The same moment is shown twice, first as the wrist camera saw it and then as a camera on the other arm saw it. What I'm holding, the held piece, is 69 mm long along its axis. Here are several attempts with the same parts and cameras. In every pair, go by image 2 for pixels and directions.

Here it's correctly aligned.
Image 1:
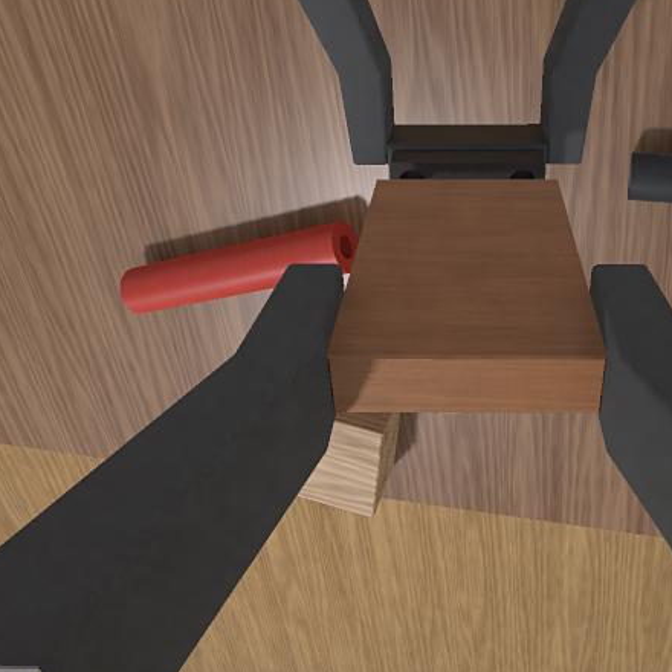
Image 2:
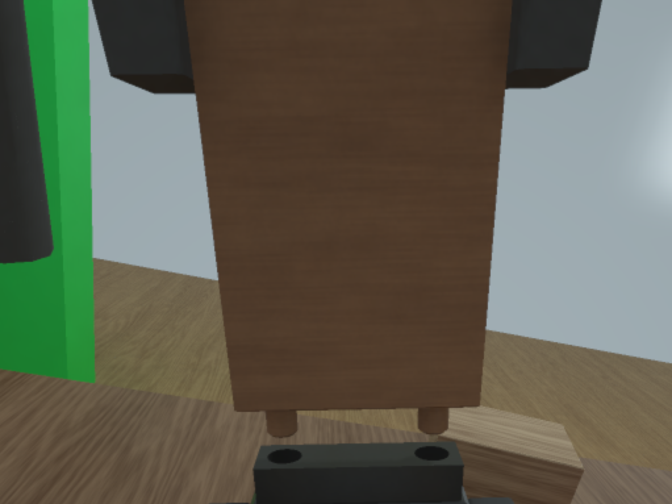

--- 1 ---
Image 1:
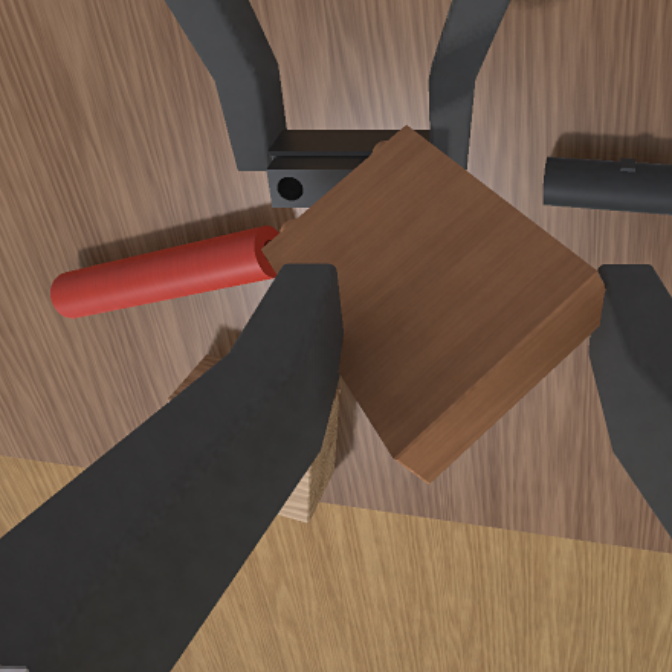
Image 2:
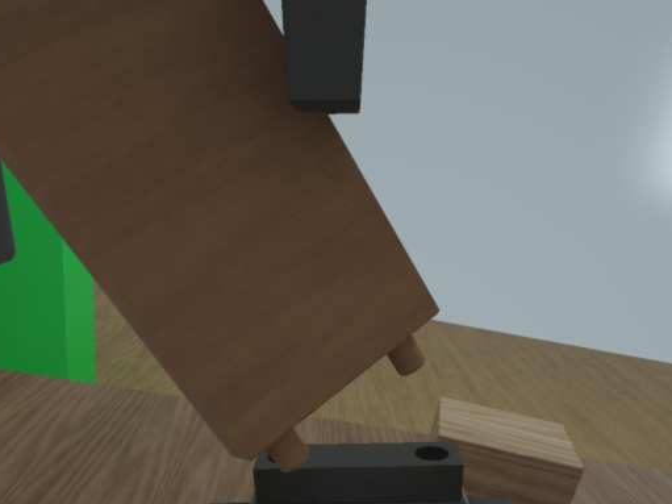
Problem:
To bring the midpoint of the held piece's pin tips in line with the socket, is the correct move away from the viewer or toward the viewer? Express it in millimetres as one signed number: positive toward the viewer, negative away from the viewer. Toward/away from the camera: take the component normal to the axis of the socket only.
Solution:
-4.2

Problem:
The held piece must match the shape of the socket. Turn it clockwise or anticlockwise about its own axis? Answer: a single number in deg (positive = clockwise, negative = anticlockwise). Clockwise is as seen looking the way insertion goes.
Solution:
31

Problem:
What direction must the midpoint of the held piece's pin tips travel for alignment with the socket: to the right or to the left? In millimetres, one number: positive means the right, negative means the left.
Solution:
-0.1

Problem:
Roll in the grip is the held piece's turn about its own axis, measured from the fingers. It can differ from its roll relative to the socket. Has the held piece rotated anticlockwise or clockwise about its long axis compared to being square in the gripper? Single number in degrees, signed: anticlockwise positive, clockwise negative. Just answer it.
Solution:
29
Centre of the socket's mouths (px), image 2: (358,454)

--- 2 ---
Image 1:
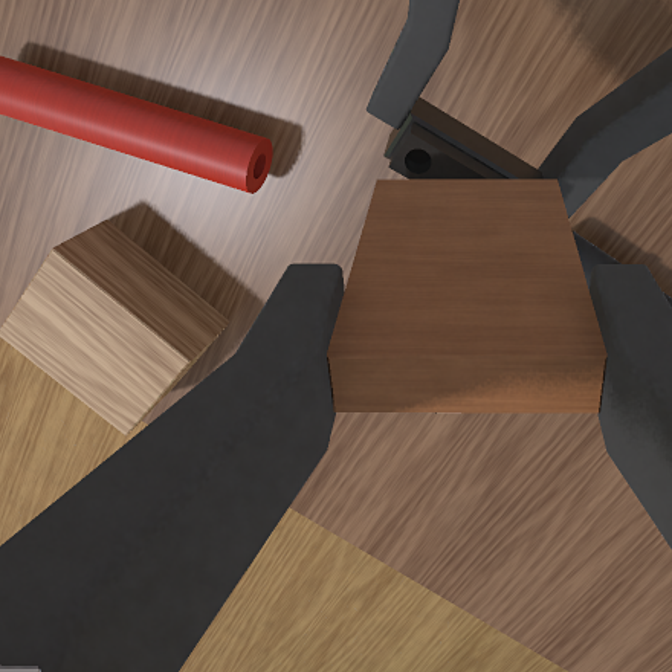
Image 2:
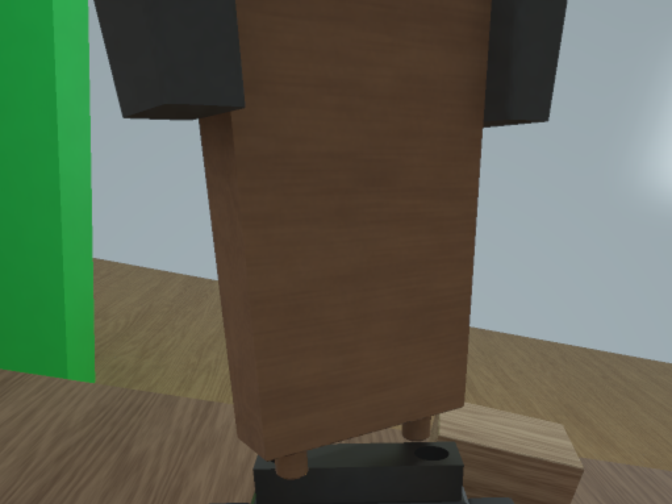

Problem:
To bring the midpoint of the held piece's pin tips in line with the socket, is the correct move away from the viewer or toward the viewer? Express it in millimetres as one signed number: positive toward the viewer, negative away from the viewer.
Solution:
-0.2

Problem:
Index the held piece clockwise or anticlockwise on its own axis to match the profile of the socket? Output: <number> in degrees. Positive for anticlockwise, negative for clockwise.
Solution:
-33

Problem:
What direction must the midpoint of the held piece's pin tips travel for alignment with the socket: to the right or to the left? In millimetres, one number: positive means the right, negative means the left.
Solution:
0.1

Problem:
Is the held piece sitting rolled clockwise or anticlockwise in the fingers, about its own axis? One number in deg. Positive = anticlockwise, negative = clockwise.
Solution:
0
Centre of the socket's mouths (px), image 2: (358,454)

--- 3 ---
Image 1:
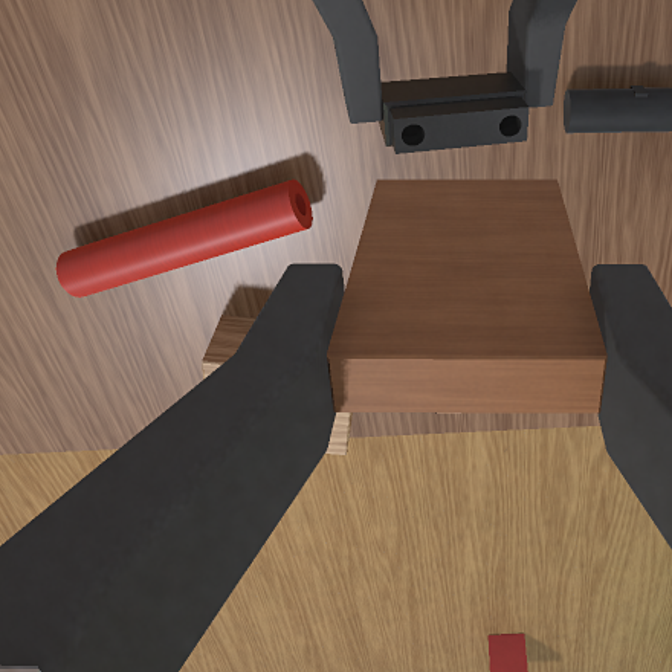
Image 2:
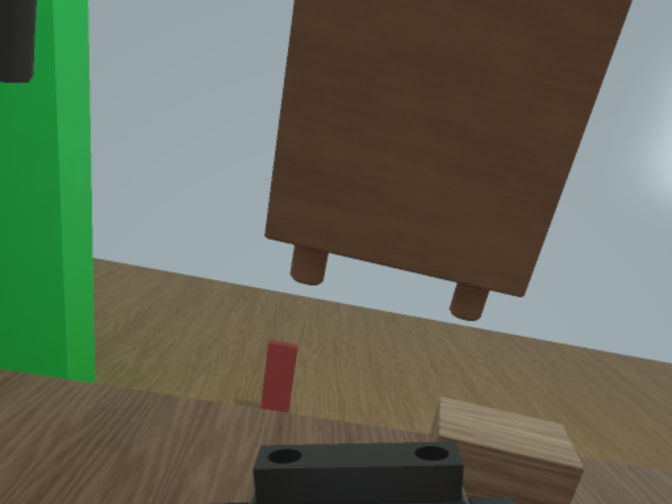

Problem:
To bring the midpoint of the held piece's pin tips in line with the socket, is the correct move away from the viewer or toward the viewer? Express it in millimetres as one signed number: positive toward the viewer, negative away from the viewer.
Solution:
2.7

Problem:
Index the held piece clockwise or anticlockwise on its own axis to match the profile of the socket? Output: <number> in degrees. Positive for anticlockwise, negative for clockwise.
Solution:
0

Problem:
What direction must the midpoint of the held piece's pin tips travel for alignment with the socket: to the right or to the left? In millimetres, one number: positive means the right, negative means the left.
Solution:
-5.1

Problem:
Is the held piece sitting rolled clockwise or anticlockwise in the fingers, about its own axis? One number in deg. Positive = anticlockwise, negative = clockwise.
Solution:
0
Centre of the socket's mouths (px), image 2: (358,454)

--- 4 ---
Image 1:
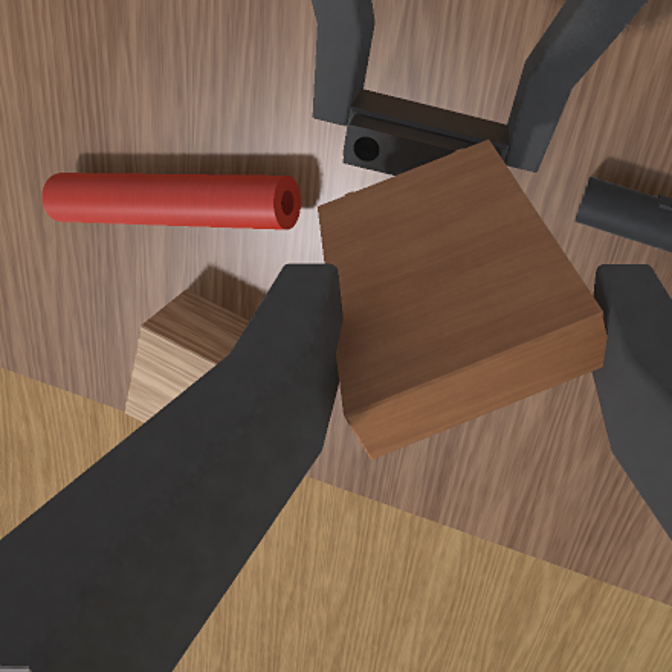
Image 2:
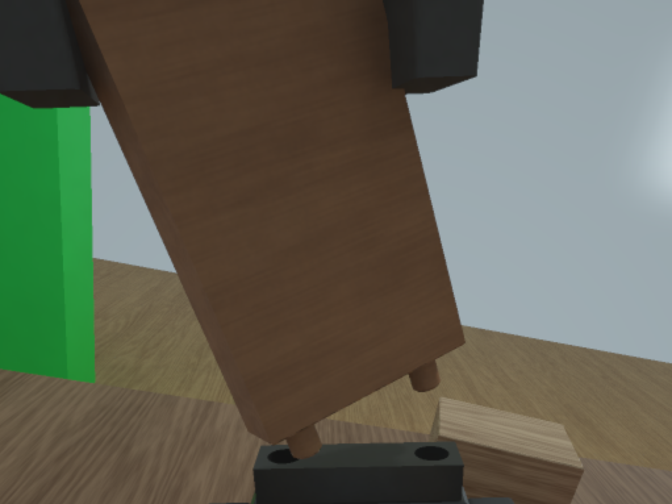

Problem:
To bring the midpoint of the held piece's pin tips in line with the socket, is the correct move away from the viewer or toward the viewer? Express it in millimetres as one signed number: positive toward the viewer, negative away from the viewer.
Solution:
2.5

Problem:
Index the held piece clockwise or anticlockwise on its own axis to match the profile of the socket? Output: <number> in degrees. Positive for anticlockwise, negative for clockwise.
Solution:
-31

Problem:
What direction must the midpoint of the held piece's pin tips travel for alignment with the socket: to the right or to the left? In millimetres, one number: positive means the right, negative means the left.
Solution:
-2.3

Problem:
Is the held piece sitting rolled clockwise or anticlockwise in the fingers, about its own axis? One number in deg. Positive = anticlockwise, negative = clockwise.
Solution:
17
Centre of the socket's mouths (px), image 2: (358,454)
